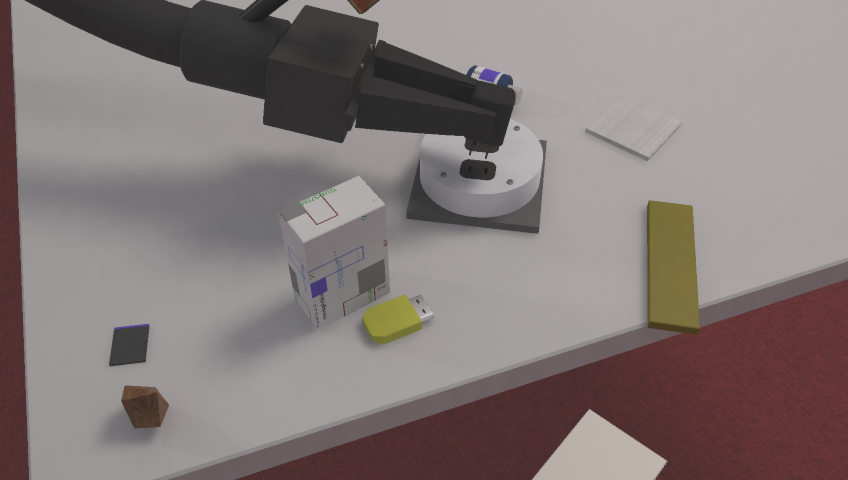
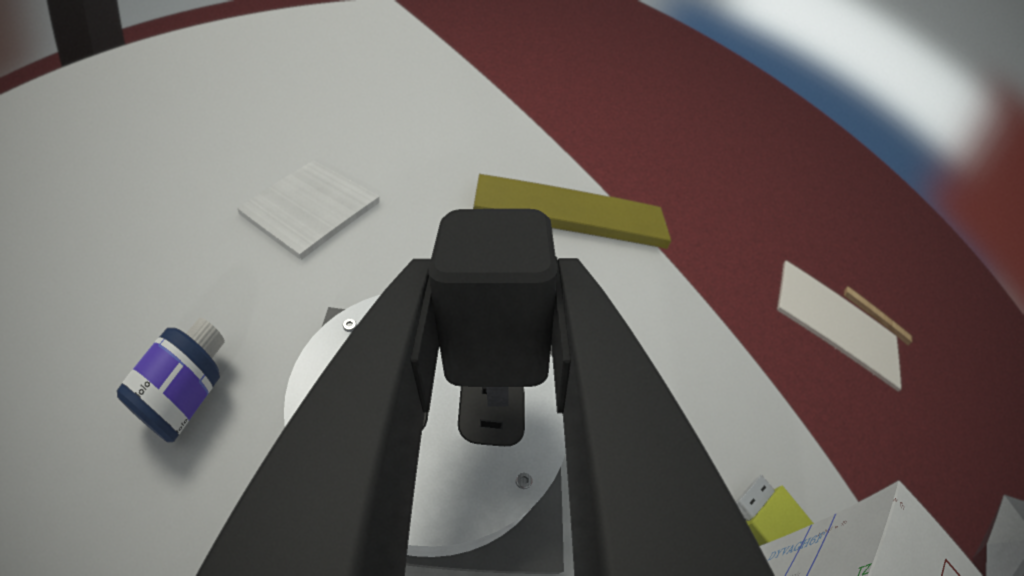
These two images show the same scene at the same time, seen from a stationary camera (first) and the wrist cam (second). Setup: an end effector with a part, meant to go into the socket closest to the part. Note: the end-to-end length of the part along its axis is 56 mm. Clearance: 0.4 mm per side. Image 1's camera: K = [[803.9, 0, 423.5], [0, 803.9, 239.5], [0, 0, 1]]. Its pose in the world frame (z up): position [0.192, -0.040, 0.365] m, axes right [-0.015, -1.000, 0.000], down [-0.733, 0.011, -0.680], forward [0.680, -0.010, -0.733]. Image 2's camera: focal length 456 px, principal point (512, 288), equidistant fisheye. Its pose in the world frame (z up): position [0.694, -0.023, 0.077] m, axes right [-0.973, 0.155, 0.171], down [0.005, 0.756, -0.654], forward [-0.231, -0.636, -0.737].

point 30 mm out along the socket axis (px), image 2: (506, 361)
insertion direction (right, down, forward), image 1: [0.00, 0.68, 0.73]
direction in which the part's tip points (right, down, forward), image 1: [-0.19, 0.77, 0.61]
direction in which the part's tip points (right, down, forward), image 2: [0.00, 0.78, 0.63]
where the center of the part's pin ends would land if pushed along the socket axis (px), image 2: (492, 409)
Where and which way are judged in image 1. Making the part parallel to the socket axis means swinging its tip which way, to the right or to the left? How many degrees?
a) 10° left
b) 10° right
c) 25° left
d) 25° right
b
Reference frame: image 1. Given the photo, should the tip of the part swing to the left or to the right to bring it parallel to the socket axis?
right
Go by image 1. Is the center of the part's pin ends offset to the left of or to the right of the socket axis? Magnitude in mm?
0.7 mm left
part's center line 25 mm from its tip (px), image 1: (485, 127)
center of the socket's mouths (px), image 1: (477, 169)
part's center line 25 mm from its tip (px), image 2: (496, 332)
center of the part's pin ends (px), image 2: (498, 389)
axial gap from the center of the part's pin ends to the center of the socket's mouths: 14.9 mm
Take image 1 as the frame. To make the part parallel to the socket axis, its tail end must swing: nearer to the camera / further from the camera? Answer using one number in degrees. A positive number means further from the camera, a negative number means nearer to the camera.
-9
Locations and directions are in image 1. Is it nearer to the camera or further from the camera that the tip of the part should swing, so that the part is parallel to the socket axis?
further
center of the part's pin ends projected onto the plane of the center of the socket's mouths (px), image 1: (477, 169)
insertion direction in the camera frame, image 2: [-0.17, 0.65, 0.74]
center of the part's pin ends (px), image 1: (477, 155)
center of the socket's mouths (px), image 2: (492, 407)
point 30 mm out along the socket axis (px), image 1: (479, 140)
